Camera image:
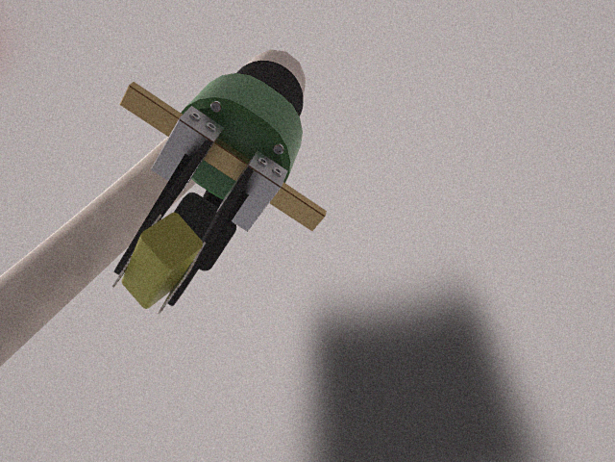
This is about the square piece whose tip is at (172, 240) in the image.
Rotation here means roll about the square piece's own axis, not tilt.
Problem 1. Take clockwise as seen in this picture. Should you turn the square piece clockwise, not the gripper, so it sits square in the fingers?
no
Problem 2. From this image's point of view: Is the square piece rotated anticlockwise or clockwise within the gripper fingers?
clockwise
